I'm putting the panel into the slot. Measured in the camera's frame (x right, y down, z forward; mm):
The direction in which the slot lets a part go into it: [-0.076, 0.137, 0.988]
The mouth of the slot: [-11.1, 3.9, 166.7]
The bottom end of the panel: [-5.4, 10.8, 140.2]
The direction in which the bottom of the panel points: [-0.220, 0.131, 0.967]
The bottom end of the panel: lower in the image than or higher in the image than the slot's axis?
lower
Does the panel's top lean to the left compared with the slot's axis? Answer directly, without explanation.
no
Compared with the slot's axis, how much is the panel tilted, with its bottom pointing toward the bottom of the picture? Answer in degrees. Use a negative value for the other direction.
-0.2
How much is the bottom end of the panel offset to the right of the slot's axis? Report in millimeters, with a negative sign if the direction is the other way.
3.8
